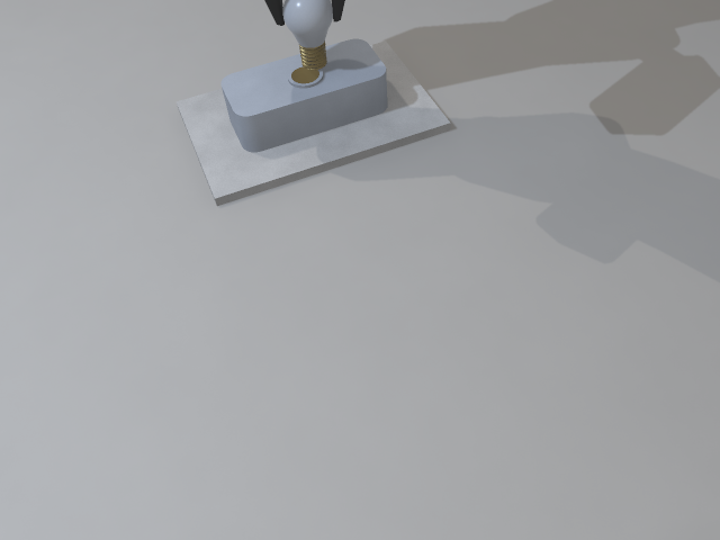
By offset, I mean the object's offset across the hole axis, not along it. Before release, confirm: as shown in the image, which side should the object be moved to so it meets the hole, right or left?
Left

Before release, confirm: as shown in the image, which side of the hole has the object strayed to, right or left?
Right

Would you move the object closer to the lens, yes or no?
Yes
